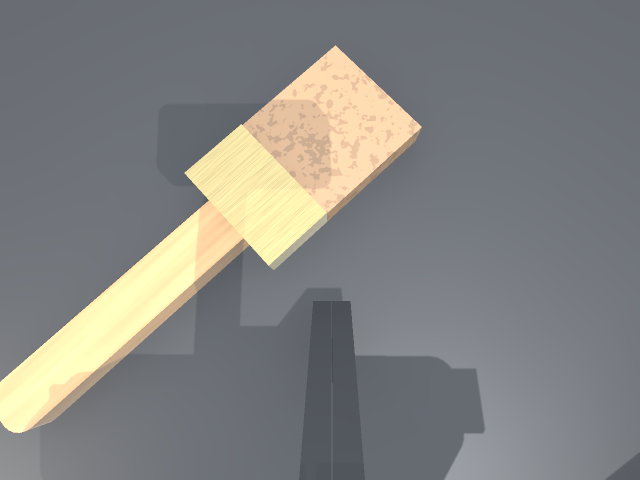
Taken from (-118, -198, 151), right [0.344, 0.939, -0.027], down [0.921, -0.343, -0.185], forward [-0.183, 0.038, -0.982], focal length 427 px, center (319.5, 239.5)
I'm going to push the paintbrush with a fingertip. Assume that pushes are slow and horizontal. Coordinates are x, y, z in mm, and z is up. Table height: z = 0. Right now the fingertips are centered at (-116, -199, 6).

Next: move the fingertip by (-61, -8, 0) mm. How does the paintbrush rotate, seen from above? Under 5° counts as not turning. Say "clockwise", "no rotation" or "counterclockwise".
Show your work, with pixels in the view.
The push goes from (331, 328) to (249, 172).
In the view, it goes mostly up.
The center of mass is at (237, 216).
The push's line passes right of the center of mass.
Pushing up, right of the center of mass, turns it counterclockwise.
Answer: counterclockwise

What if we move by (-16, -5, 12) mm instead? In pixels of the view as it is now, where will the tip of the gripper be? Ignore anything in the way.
(298, 285)

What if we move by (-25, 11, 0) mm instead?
(336, 246)
